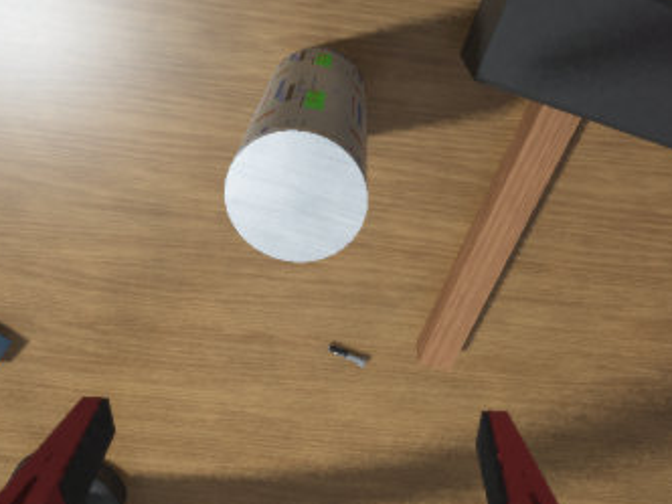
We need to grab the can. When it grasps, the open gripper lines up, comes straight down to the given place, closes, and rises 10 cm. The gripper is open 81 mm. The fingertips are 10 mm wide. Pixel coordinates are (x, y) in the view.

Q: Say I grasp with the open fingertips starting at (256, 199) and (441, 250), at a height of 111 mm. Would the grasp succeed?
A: No
